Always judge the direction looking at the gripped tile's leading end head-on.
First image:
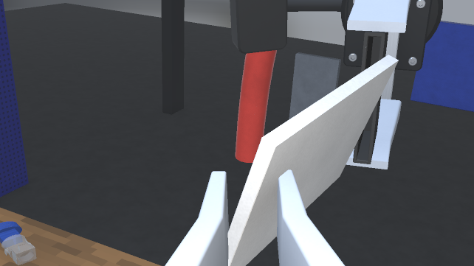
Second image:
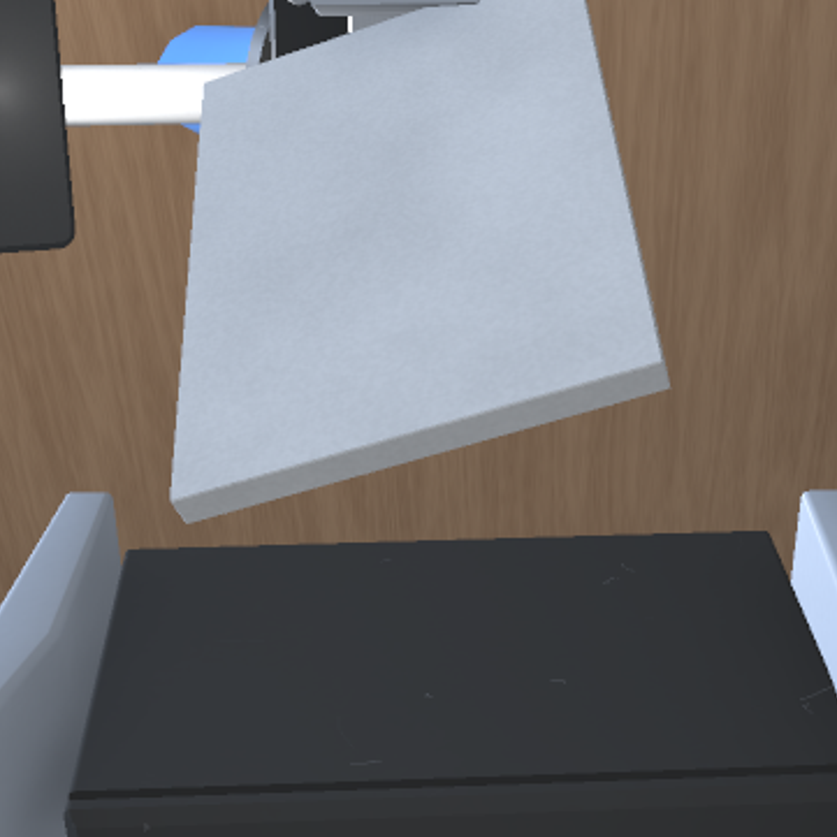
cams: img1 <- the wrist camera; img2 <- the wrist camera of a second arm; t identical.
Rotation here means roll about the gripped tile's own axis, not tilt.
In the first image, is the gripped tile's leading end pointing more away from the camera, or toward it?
Away
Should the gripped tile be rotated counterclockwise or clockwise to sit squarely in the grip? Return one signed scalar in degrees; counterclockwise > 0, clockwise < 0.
-20
